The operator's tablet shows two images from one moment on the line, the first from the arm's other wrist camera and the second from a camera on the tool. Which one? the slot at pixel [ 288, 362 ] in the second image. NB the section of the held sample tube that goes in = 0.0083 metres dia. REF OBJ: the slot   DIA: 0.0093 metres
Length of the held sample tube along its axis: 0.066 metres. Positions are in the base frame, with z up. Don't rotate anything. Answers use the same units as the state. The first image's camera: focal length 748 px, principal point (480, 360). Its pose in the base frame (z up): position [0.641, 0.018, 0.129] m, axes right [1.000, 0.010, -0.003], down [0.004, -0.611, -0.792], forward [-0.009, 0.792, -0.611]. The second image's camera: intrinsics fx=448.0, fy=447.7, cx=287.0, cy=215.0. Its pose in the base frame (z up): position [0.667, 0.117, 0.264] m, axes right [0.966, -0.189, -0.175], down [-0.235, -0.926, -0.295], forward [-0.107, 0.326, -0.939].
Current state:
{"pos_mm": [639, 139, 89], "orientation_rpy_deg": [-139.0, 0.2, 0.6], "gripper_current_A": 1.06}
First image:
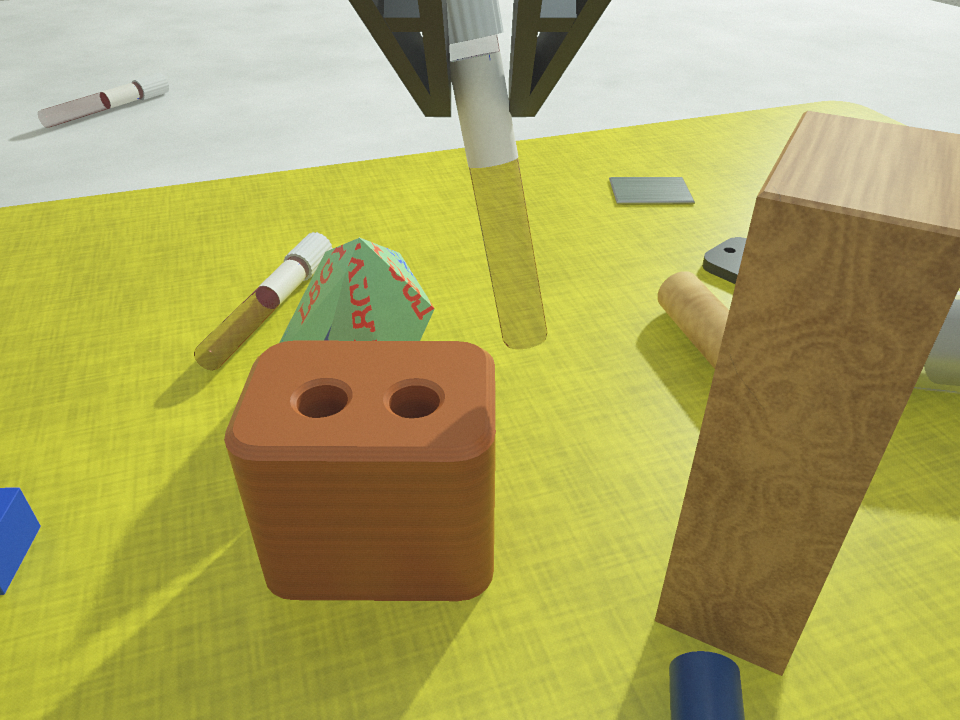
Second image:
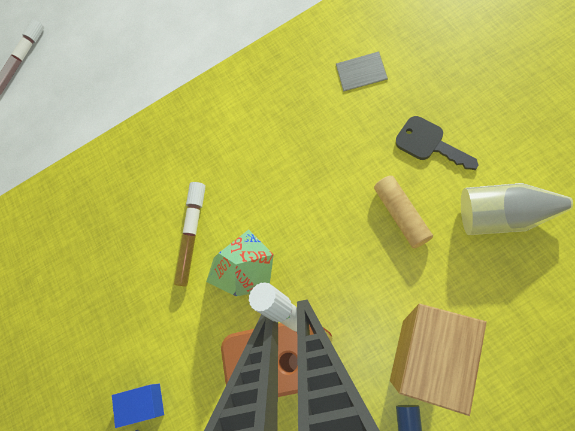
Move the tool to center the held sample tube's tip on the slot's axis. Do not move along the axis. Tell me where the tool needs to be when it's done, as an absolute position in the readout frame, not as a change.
[619, 132, 89]
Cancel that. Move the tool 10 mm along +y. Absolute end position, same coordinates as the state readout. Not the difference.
[639, 149, 89]
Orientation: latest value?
[-139.0, 0.2, 0.6]
